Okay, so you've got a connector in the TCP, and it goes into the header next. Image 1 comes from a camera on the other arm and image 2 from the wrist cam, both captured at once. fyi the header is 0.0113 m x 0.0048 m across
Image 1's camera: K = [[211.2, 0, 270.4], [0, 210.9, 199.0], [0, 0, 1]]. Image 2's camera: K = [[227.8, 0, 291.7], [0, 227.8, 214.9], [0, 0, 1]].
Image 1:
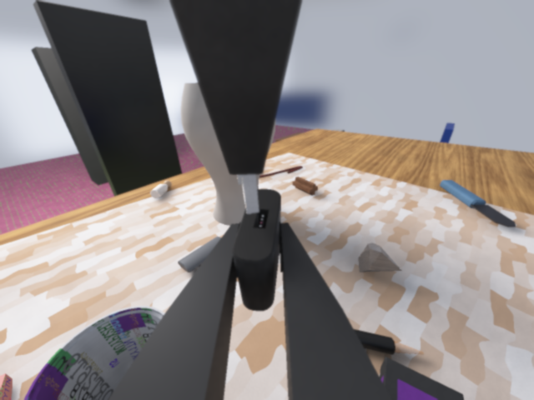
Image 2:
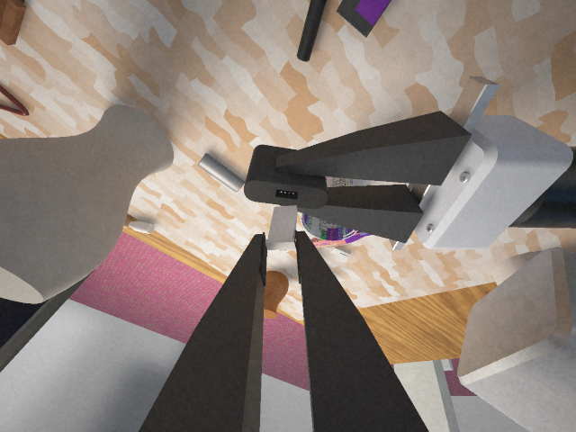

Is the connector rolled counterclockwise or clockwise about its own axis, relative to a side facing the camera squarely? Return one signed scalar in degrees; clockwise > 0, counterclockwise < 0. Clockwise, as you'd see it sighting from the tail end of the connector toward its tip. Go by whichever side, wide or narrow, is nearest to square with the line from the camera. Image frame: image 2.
-16.9
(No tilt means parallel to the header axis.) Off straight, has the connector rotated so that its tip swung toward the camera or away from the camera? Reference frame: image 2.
Toward the camera
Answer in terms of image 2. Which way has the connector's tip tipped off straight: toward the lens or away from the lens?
Toward the lens, by 1.6°.
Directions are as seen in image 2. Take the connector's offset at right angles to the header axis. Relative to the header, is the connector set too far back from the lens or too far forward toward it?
Too far back from the lens, 4 mm.
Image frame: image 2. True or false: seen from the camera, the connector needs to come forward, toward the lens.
True
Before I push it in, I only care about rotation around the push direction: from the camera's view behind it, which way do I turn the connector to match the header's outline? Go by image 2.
Clockwise
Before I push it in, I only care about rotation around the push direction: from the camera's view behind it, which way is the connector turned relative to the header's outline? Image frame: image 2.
Counterclockwise
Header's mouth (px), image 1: (261, 218)
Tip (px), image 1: (251, 205)
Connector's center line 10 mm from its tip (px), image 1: (248, 182)
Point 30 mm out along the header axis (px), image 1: (257, 149)
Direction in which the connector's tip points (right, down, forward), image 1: [0.04, 0.83, 0.55]
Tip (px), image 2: (286, 209)
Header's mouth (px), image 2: (287, 194)
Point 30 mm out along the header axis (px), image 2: (285, 241)
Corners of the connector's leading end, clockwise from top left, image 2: (274, 206), (296, 204), (297, 211), (276, 212)
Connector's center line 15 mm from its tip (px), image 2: (282, 232)
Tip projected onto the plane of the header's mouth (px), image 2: (286, 200)
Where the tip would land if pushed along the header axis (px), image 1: (252, 217)
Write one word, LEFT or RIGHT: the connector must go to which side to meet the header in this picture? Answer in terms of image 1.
RIGHT
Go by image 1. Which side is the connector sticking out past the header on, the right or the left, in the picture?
left
